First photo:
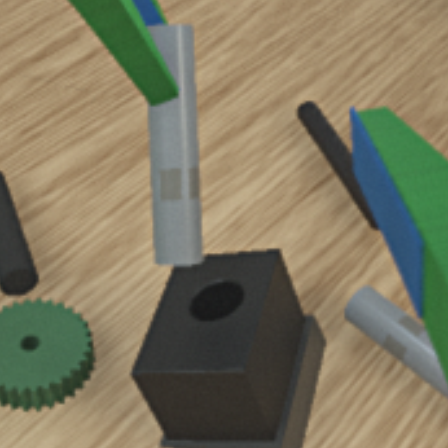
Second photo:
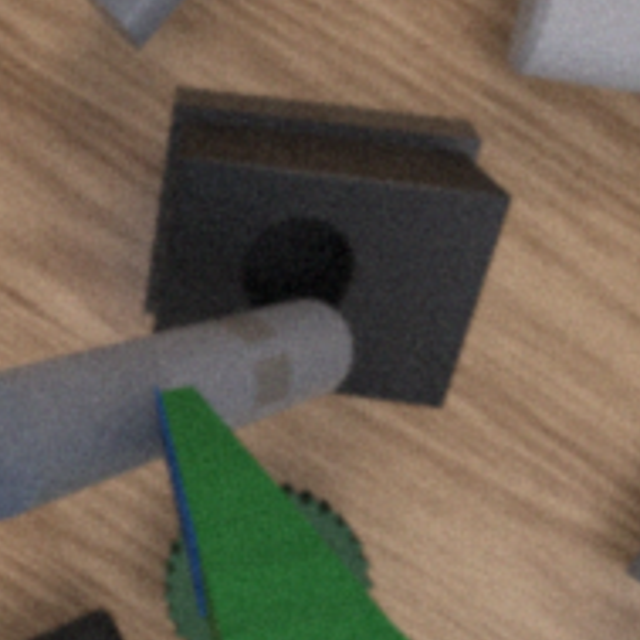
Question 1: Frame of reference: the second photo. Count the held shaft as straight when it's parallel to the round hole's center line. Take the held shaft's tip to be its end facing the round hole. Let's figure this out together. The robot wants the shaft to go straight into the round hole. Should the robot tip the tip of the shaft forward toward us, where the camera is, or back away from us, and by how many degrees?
Forward toward us, 21 degrees.

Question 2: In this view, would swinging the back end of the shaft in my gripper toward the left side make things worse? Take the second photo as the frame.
Yes

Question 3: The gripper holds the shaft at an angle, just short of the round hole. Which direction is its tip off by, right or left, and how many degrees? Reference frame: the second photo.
Right, 27 degrees

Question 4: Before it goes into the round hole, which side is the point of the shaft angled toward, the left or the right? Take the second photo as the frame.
It's angled toward the right.

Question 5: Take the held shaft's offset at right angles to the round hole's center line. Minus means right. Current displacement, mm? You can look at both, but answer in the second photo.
1 mm

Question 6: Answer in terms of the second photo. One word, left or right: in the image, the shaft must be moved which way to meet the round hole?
right

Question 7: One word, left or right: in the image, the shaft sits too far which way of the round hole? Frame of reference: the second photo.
left

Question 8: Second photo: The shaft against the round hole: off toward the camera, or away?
away
